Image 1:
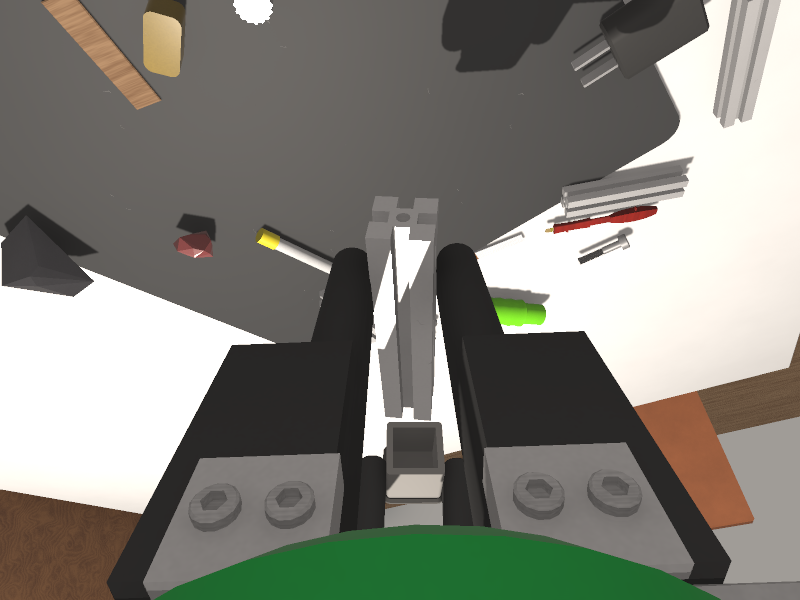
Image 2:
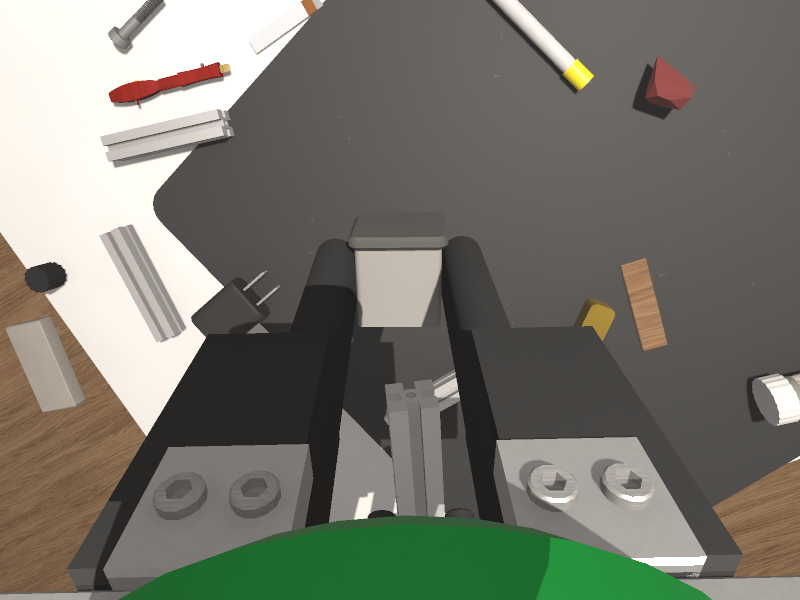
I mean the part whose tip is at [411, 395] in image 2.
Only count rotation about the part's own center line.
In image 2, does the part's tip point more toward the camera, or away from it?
toward
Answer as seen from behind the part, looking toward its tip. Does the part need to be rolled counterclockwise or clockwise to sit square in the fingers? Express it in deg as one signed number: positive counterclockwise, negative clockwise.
8
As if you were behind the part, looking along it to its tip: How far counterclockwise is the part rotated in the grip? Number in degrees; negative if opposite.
-8
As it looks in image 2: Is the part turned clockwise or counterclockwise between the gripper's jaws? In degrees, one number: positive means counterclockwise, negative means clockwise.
8
